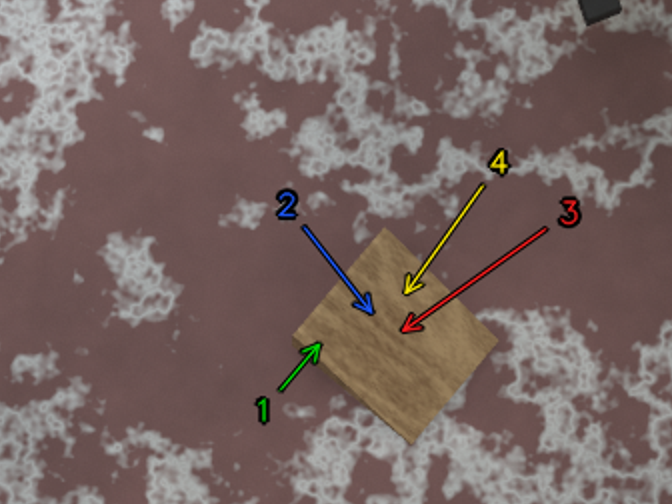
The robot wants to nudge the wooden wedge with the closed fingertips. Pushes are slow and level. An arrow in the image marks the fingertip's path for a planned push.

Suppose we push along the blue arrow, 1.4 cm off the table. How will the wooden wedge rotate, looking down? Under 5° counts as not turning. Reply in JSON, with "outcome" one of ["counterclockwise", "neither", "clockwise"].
{"outcome": "neither"}
